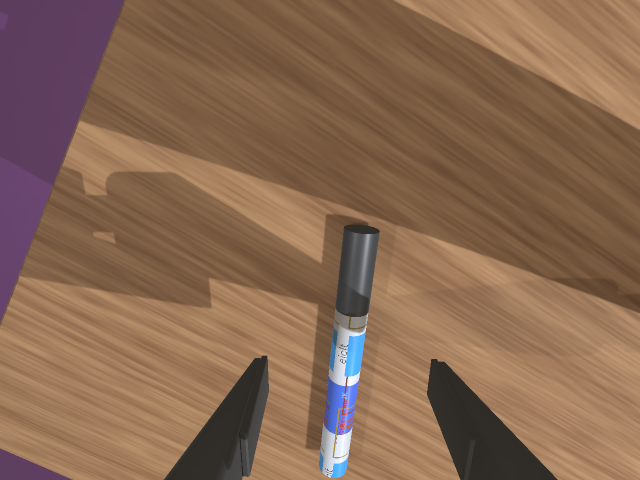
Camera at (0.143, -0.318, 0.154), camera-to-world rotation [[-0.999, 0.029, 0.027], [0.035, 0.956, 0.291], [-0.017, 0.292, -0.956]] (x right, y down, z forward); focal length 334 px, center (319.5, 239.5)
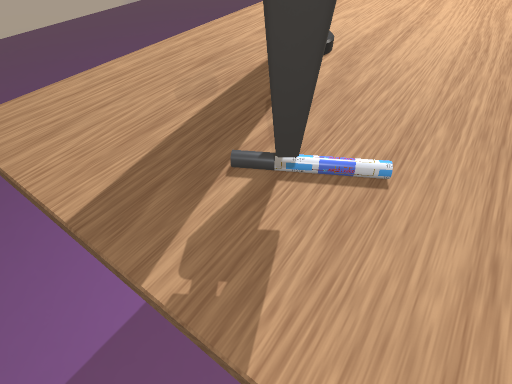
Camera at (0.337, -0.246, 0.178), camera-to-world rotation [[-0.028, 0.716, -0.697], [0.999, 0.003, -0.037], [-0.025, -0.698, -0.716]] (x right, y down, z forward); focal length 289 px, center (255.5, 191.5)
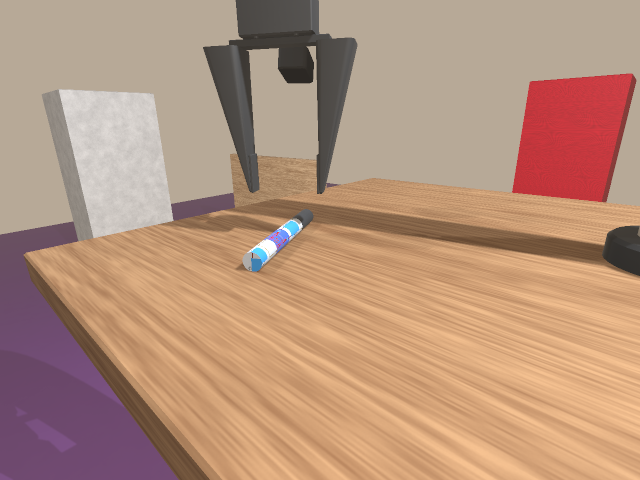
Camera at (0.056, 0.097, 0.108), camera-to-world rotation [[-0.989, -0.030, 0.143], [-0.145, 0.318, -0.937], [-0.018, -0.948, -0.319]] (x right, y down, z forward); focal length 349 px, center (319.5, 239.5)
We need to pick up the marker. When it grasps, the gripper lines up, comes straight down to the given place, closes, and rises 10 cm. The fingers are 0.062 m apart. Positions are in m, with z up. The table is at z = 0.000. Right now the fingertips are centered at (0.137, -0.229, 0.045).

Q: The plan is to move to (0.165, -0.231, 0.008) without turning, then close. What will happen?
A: A finger hits the marker on the way in.

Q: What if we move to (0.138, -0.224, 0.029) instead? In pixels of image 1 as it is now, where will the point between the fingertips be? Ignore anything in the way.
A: (343, 360)

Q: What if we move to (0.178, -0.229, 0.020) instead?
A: (256, 340)

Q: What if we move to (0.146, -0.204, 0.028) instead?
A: (325, 397)

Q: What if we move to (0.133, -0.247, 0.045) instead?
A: (357, 334)
